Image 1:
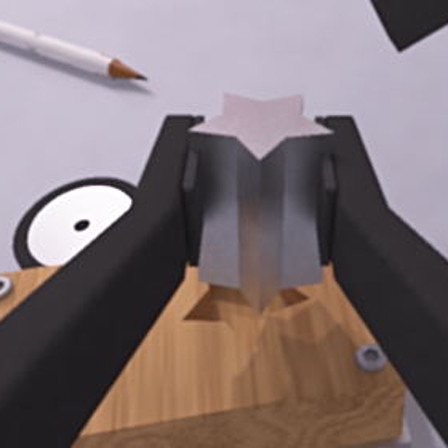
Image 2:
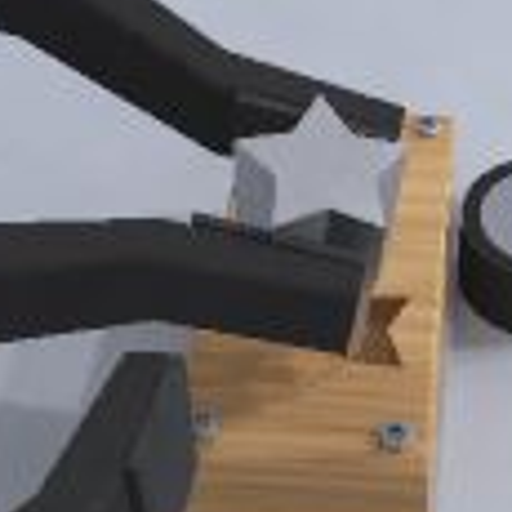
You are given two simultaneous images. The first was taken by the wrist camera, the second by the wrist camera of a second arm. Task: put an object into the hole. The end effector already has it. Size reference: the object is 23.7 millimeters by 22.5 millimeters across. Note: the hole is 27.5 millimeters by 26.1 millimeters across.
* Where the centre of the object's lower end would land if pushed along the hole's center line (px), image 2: x=316, y=346
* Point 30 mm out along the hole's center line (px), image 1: x=222, y=197
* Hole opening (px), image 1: x=244, y=292
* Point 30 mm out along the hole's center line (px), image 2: x=329, y=200

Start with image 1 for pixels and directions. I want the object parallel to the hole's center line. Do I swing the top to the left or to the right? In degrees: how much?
8.6° left

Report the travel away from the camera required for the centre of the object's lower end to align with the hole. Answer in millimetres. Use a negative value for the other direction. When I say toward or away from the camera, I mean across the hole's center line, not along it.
4.4

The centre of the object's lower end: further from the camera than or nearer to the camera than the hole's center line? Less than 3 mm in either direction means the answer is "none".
Nearer

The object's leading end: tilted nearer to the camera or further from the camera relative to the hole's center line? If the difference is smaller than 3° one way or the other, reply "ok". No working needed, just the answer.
Nearer
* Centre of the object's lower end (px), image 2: x=309, y=299
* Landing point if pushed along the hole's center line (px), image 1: x=268, y=304

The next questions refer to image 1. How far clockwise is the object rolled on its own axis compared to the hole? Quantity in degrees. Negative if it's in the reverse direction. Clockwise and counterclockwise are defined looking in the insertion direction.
7.2
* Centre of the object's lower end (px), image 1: x=261, y=268
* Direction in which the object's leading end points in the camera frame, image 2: [-0.18, 0.42, 0.89]
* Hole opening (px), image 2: x=342, y=327
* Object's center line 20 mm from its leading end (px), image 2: x=318, y=226
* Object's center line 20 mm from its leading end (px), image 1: x=261, y=185

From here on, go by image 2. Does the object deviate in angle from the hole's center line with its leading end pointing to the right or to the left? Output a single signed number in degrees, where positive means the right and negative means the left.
-8.2

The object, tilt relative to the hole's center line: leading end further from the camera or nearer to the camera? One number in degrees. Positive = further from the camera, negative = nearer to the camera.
10.0

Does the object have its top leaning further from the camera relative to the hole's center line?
No
